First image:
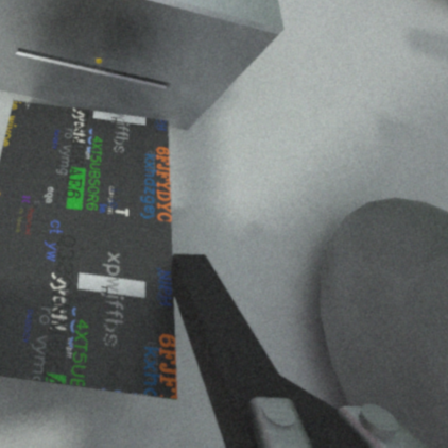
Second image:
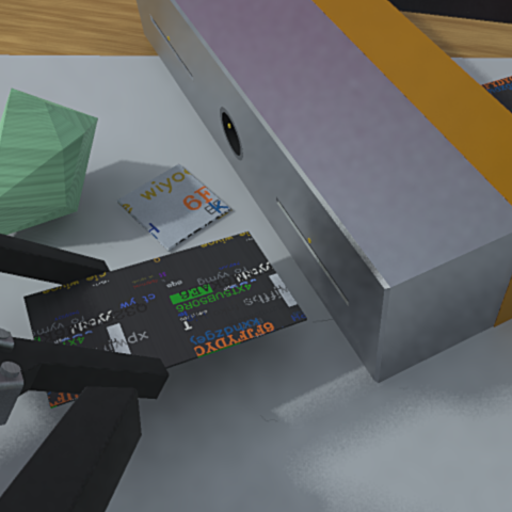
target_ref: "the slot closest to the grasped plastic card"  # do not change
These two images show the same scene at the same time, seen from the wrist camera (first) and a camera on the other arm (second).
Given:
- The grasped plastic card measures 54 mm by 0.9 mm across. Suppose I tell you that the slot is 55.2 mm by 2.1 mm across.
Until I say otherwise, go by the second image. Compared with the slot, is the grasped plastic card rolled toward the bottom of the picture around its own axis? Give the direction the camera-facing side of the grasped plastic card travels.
no
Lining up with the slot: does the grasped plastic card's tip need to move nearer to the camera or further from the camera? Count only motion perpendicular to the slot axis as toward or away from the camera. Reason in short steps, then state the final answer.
The second image: leading end at (276, 272), slot at (310, 248)
The first image: leading end at (90, 110), slot at (94, 68)
Let g be the gap along the axis, d the offset away from the second image's camera, and s the offset downward in the second image
s ≈ 3.3 mm
In the second image it looks 15.0 mm out along the axis: 0.96 g + 0.29 d = 15.0
In the first image it looks -0.5 mm across the axis (right is positive): -0.77 d + 0.63 s = -0.5
Solving: g = 14.6 mm, d = 3.3 mm
Answer: nearer
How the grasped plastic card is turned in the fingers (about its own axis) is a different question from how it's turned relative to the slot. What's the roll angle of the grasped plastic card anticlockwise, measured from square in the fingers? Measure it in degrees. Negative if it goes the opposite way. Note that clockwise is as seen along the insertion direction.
-5
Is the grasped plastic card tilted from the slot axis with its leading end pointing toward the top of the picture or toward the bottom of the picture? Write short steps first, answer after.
Leading end at (276, 272)
50 mm back along its center line: (143, 314)
If it were straight, that would be at (147, 327)
The difference has a component of 13.4 px toward the top of the picture
At about 2.89 px/mm, that's 13.4 / 2.89 = 4.6 mm
Its back end leans asin(4.6 / 50) = 5° that way, so its leading end points toward the bottom of the picture
Answer: down
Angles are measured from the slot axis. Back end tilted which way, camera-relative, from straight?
Toward the camera.
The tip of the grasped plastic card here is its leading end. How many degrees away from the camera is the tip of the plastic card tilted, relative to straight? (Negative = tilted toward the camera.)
3°
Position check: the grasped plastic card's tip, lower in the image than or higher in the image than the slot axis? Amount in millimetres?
lower, 3.3 mm
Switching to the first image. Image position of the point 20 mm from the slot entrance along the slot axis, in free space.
(91, 115)
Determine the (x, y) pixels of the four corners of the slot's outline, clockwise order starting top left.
(18, 49), (168, 83), (165, 87), (17, 53)
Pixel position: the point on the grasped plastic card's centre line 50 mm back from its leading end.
(77, 244)
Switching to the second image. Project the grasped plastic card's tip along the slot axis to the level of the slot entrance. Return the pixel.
(311, 257)
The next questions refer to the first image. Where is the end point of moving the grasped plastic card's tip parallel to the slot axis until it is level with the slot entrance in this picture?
(92, 77)
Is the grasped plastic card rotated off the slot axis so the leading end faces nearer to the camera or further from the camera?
further
